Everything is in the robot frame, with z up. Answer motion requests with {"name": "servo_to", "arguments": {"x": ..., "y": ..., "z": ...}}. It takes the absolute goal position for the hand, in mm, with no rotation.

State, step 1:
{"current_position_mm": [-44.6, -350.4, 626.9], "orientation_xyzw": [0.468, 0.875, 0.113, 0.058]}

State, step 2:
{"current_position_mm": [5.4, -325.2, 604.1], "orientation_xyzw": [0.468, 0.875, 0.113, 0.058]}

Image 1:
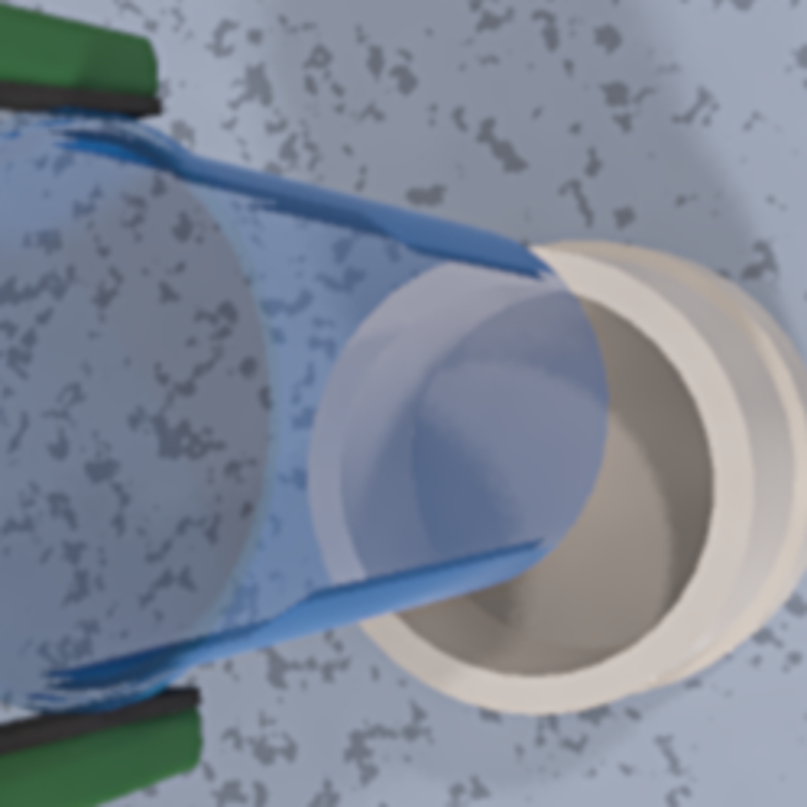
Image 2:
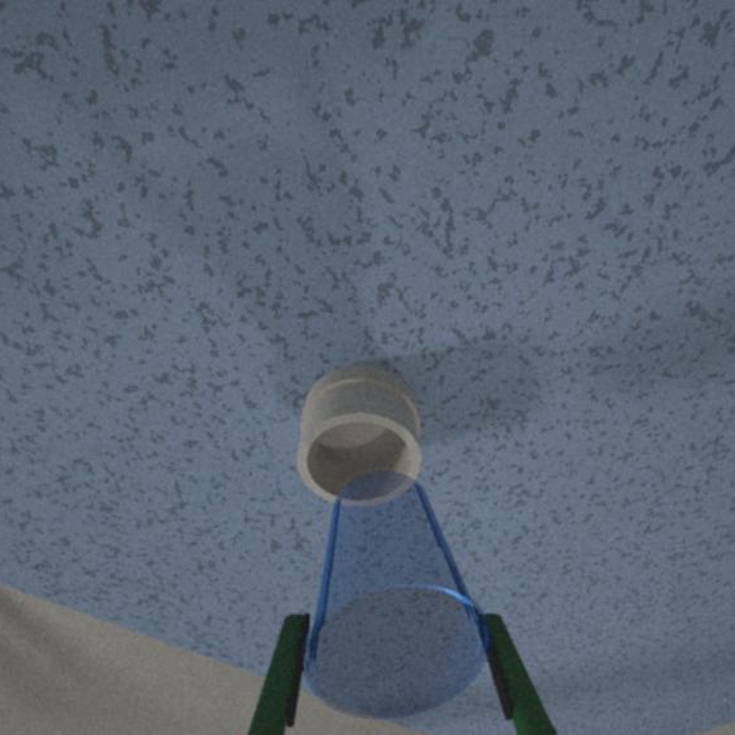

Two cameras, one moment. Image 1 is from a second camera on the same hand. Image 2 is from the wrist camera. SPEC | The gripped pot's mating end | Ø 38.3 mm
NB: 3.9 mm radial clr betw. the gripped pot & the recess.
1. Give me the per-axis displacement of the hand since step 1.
[50.0, 25.2, -22.8]
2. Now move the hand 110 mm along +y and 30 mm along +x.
{"name": "servo_to", "arguments": {"x": 35.4, "y": -215.2, "z": 604.1}}
